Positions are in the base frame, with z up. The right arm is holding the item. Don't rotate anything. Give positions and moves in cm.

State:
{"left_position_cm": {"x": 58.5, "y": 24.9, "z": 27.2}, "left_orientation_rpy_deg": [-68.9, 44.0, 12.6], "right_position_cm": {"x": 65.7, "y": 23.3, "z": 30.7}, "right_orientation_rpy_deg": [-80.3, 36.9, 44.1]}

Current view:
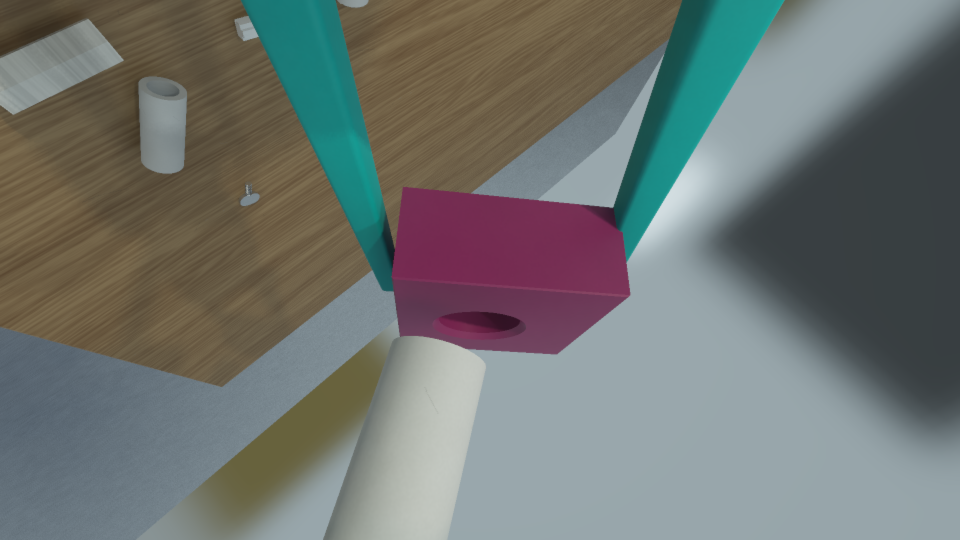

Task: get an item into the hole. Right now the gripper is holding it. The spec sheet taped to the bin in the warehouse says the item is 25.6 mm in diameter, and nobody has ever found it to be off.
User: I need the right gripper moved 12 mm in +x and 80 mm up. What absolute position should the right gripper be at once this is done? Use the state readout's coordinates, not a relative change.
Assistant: {"x": 66.9, "y": 23.3, "z": 38.7}
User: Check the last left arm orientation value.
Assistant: [-68.9, 44.0, 12.6]
